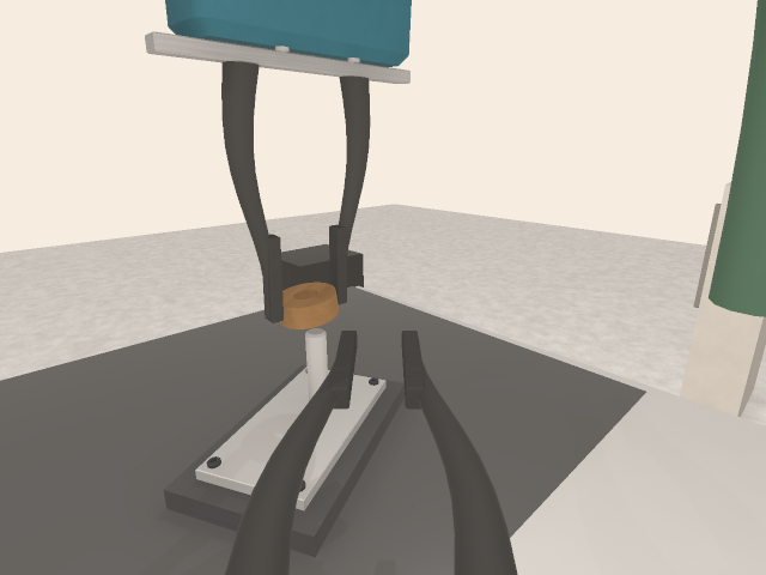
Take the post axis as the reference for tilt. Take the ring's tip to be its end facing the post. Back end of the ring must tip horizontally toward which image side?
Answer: Right
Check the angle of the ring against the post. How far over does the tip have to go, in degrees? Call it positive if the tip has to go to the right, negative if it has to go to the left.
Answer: -7°
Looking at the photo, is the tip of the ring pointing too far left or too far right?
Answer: It's pointing too far right.
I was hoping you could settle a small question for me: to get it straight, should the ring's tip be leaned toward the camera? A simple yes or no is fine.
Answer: Yes
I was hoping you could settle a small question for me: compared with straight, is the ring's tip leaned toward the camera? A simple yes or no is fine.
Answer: No
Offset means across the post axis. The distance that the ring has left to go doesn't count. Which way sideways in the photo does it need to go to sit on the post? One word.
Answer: right
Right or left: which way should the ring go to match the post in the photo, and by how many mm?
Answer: Right, 2.5 mm
